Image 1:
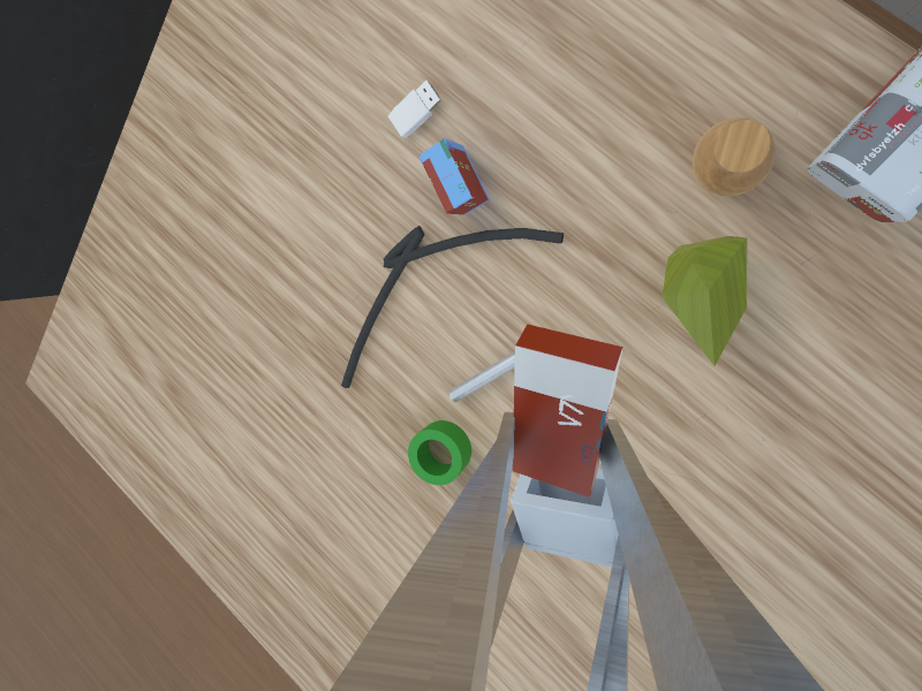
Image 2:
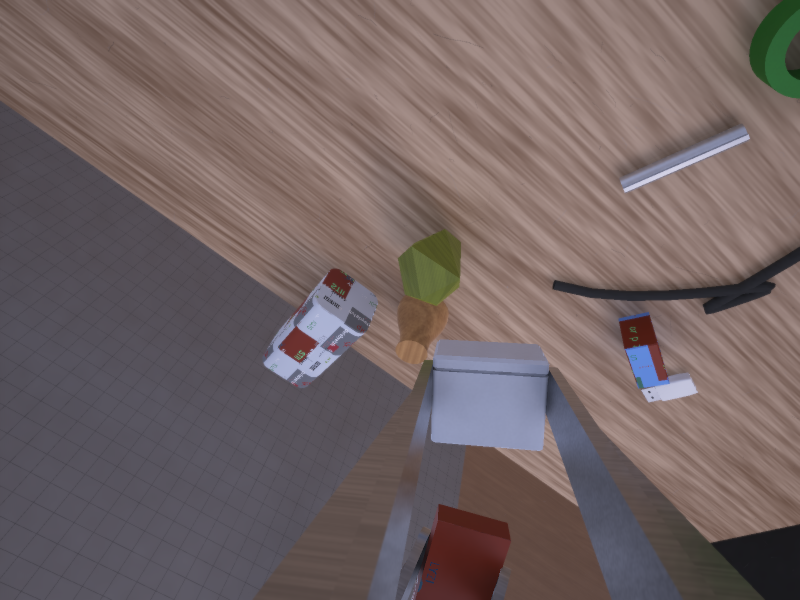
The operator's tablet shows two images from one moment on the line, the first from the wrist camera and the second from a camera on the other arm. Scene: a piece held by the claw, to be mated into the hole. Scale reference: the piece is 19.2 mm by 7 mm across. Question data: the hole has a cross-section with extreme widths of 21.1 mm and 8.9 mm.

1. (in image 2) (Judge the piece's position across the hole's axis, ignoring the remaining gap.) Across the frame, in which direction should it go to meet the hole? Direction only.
right
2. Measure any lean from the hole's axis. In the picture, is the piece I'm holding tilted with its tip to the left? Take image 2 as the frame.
No
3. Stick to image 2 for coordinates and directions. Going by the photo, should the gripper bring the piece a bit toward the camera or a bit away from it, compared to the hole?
A bit away from the camera, 10.9 mm.
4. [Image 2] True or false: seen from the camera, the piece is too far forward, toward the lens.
True
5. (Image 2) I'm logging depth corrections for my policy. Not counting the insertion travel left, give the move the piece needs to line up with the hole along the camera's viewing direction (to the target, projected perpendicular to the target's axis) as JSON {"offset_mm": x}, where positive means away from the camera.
{"offset_mm": 10.9}
